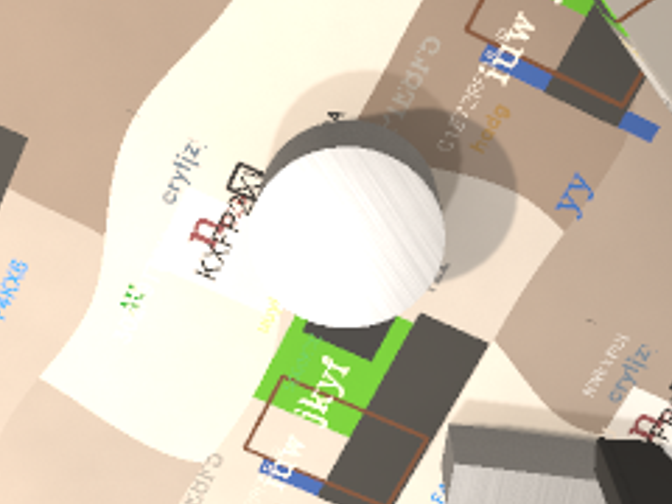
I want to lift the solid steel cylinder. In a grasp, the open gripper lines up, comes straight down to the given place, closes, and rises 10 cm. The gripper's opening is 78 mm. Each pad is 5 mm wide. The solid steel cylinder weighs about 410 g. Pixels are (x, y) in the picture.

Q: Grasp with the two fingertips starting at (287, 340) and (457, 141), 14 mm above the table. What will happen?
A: It's held firmly, and lifts cleanly.
